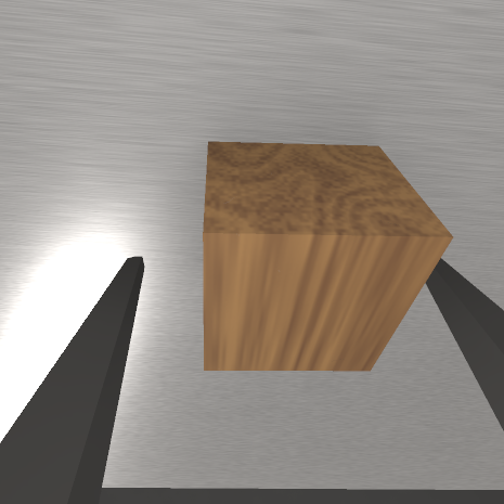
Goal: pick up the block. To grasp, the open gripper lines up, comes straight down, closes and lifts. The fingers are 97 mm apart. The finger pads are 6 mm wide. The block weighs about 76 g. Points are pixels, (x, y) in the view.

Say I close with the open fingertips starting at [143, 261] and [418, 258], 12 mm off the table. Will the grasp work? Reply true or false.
true
